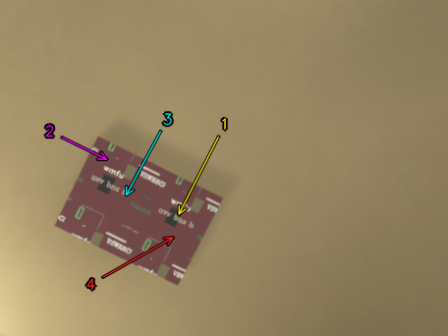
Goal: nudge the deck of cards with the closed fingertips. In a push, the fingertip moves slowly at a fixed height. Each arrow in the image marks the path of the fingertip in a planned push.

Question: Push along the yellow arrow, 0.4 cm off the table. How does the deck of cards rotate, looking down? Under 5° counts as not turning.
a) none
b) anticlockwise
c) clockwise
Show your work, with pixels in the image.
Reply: The push goes from [218, 136] to [179, 214].
In the image, it goes mostly down.
The center of mass is at [136, 210].
The push's line passes right of the center of mass.
Pushing down, right of the center of mass, turns it clockwise.
Answer: c
